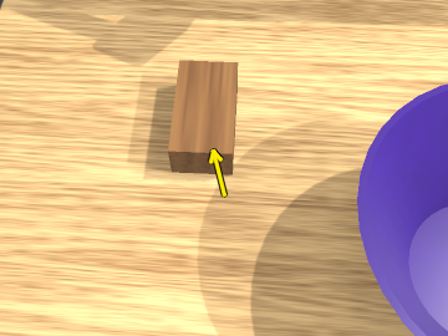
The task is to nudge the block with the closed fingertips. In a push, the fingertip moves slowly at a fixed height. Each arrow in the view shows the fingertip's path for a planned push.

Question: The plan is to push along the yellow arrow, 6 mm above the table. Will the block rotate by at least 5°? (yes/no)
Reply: no
